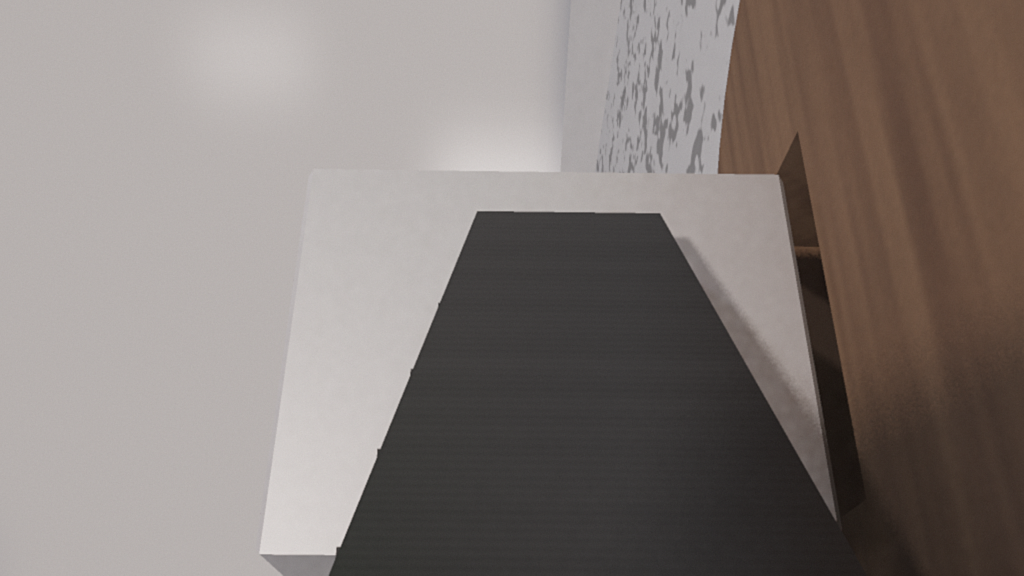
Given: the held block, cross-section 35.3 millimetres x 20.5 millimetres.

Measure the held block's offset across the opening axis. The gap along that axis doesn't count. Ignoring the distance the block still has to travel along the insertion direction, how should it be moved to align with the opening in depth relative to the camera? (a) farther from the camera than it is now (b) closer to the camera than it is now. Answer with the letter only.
a
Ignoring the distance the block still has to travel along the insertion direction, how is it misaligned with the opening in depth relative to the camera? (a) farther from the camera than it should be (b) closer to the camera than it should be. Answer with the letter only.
b
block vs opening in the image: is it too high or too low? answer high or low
low
